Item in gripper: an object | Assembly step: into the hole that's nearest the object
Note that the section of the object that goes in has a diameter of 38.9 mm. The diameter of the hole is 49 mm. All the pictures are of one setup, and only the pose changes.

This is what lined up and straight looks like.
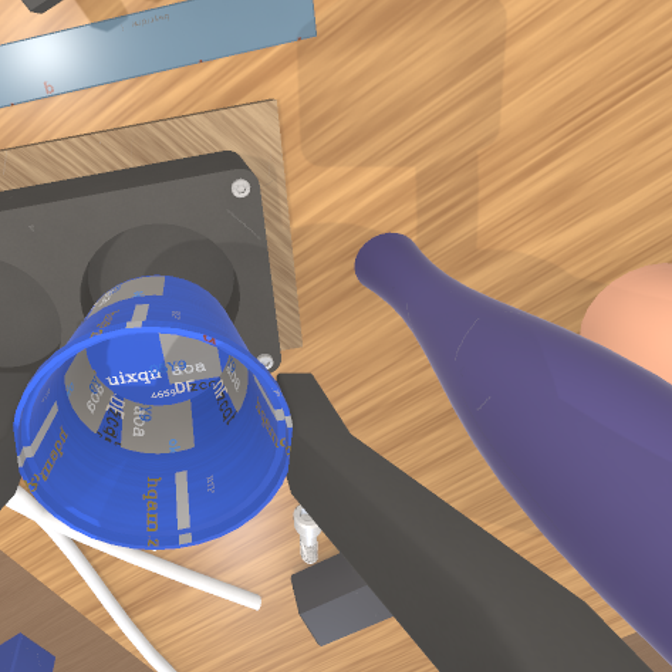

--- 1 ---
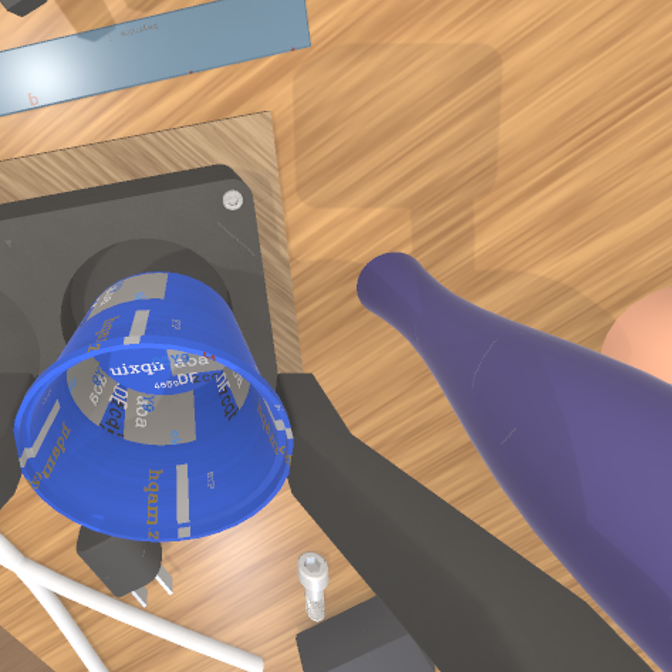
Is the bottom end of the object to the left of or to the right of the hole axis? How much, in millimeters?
Right, 4.0 mm
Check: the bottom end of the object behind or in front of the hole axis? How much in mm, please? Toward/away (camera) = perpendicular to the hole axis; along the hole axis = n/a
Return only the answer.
In front, 2.3 mm
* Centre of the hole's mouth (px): (147, 321)
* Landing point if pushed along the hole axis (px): (161, 315)

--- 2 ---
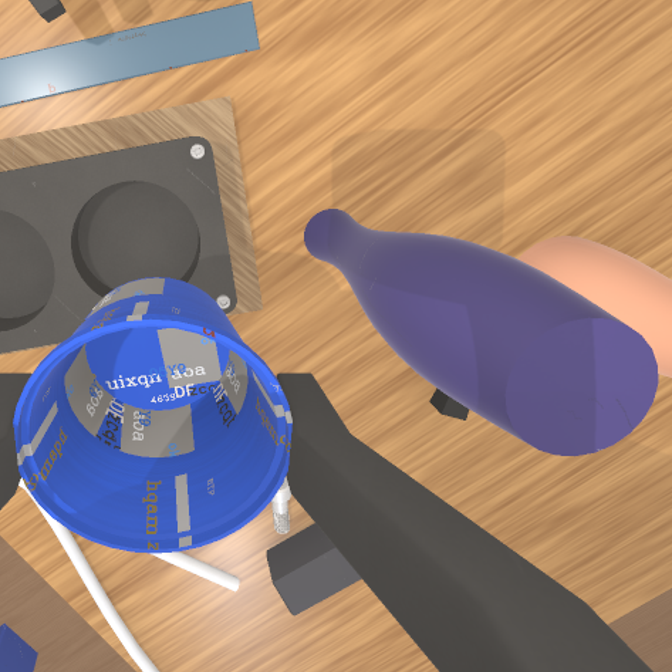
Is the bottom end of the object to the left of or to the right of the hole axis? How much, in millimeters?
Right, 11.9 mm
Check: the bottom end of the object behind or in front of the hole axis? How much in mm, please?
Behind, 11.0 mm
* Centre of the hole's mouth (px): (135, 245)
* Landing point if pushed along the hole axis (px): (161, 278)

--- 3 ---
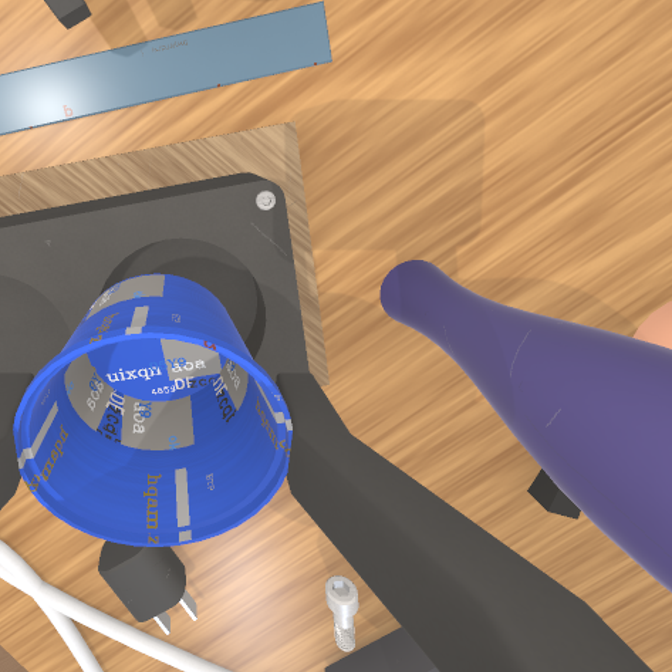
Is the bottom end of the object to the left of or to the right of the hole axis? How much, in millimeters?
Left, 6.3 mm
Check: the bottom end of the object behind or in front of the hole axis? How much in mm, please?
In front, 0.7 mm
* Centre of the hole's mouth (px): (180, 321)
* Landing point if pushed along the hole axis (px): (159, 319)

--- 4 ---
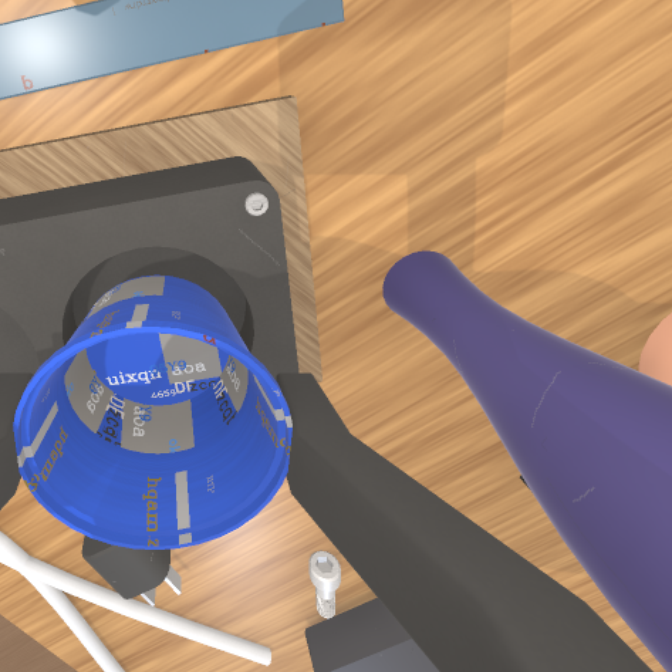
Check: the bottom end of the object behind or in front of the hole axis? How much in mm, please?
Behind, 2.3 mm
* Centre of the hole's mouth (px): (158, 335)
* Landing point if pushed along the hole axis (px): (158, 343)

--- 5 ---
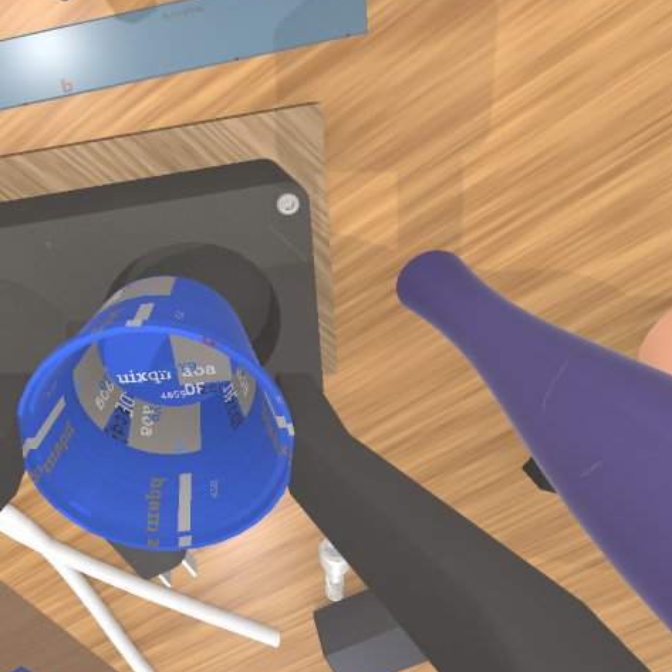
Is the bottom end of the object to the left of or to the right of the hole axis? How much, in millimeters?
Left, 6.1 mm
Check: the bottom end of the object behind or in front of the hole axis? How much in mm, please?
Behind, 0.4 mm
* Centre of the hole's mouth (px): (190, 325)
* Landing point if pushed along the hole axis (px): (168, 327)

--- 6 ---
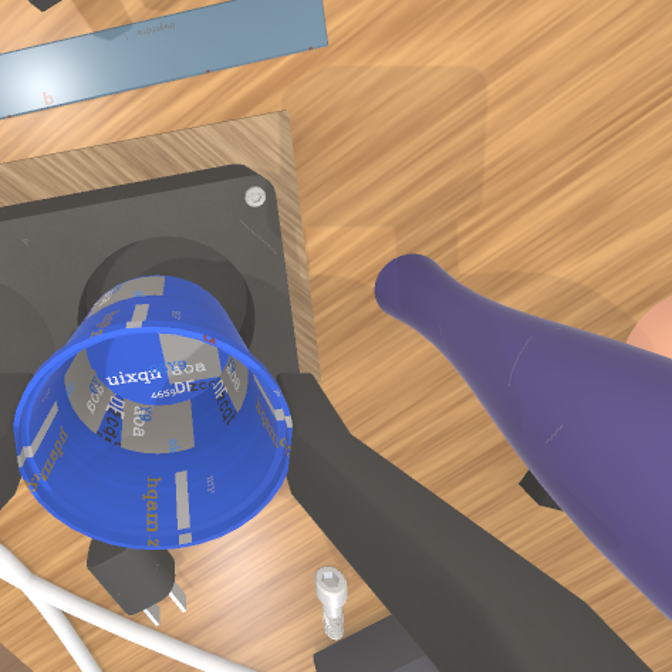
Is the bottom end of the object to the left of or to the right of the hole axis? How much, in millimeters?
Left, 2.1 mm
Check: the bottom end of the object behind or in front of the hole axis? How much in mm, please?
Behind, 1.6 mm
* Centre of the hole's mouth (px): (166, 322)
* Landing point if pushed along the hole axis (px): (158, 327)
